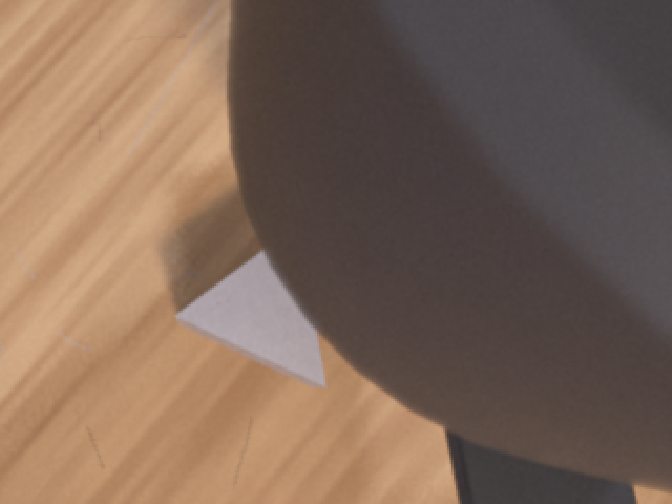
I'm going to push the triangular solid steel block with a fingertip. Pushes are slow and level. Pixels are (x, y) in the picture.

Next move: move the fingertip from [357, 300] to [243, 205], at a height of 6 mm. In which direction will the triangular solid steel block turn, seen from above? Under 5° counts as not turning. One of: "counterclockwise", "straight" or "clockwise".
counterclockwise
